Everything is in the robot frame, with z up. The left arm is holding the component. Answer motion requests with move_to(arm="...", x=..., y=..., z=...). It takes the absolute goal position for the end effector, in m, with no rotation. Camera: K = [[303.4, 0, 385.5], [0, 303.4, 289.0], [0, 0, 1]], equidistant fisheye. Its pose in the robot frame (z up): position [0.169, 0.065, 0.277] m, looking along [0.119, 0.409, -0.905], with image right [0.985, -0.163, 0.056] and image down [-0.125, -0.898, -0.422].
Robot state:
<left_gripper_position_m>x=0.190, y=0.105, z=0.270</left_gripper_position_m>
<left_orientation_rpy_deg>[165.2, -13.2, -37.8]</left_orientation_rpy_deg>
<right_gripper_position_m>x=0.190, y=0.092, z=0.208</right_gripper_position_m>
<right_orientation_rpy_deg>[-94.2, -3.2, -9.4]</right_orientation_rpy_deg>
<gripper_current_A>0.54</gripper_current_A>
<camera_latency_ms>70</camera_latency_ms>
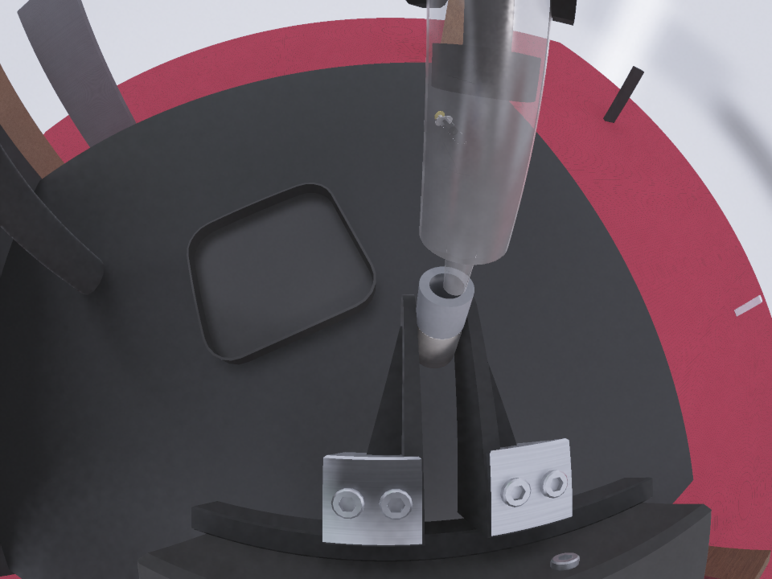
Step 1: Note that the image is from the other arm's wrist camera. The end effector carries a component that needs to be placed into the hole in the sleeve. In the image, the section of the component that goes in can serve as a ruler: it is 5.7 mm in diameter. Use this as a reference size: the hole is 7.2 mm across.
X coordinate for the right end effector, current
0.190
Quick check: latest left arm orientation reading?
[165.2, -13.2, -37.8]
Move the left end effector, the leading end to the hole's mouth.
move_to(arm="left", x=0.189, y=0.106, z=0.270)
